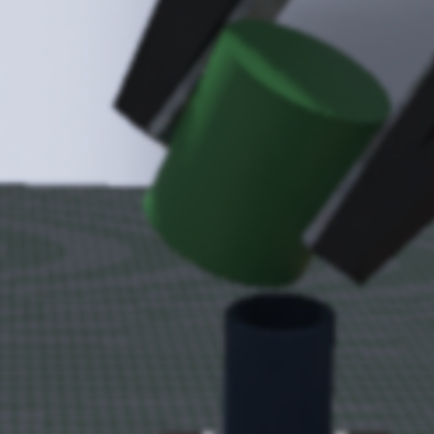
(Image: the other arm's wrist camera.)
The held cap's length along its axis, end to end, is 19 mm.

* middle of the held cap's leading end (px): (224, 235)
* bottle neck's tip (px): (280, 312)
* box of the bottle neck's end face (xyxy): [224, 291, 336, 334]
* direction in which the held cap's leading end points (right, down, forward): [-0.43, 0.80, 0.42]
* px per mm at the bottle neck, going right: 11.1
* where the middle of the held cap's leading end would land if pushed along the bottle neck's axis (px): (224, 283)
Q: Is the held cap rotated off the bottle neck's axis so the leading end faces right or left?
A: left
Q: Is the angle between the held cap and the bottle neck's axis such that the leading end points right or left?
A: left
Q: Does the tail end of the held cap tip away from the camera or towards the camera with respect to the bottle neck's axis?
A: towards
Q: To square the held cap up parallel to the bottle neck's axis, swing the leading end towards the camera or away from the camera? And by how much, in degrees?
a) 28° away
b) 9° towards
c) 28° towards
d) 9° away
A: b
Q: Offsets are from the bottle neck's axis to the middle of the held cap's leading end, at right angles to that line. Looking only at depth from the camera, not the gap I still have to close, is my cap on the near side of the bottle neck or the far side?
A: It's on the far side.
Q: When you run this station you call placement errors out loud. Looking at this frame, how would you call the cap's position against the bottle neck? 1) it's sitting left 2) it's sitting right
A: 1
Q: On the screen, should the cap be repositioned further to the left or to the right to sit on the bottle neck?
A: It should be repositioned further to the right.
